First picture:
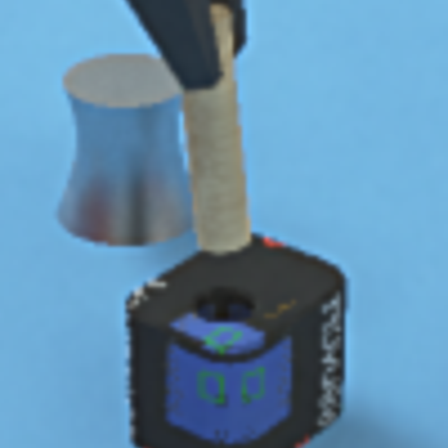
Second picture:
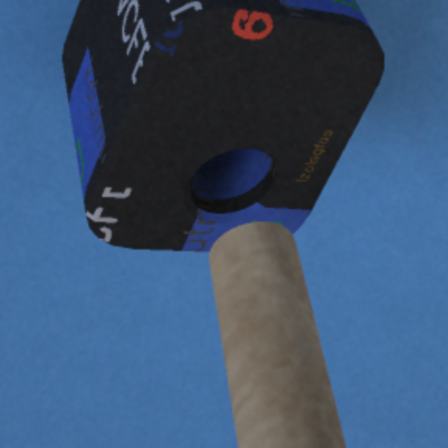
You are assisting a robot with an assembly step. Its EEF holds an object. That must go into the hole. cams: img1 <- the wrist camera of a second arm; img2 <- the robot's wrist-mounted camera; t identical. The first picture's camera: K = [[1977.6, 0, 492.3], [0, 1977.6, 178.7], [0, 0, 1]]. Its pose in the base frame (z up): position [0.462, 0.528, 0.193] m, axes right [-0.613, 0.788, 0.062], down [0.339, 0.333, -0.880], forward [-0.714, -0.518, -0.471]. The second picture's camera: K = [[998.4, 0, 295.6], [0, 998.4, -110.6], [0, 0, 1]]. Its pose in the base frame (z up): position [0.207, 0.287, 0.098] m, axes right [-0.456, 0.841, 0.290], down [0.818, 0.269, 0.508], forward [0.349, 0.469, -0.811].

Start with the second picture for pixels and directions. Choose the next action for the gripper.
Tilt the object's back end 5.2 deg right, pivoting on its leading end. Shift the object 2.6 mm farther from the camera. Then push it straight in.
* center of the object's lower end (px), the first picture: (224,239)
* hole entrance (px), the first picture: (224,304)
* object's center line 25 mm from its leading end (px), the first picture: (209,94)
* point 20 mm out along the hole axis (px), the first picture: (224,193)
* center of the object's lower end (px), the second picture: (252,252)
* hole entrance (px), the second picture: (234,186)
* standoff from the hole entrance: 10.5 mm
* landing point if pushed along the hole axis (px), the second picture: (227,171)
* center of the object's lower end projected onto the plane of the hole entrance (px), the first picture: (224,296)

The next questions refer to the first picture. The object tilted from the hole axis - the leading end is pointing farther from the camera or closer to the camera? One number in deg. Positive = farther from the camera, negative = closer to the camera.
-1.2

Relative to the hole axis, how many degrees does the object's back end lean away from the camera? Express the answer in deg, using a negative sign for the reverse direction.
1.2

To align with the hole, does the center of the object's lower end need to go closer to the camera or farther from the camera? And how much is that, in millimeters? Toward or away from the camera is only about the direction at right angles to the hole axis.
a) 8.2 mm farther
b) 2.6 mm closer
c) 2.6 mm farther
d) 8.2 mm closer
b

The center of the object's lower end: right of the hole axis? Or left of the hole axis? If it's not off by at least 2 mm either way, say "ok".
ok
